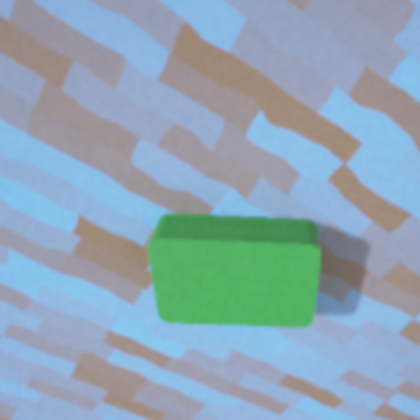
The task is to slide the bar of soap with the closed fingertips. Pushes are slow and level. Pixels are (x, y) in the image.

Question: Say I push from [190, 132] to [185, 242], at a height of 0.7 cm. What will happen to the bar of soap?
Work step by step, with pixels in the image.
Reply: In the image, it goes mostly down.
The center of mass is at [237, 272]. Projected to the push's height, it's at [238, 267].
The push's line passes left of the center of mass.
Pushing down, left of the center of mass, turns it counterclockwise.
Answer: It slides, and turns counterclockwise by about 15° (seen from above).
